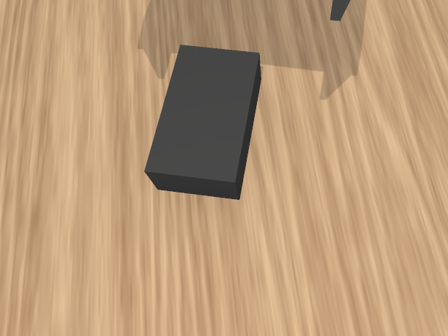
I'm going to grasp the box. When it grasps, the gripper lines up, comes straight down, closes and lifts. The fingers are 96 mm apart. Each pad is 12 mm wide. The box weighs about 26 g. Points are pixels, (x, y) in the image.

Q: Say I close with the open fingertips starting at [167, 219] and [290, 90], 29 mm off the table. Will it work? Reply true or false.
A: false
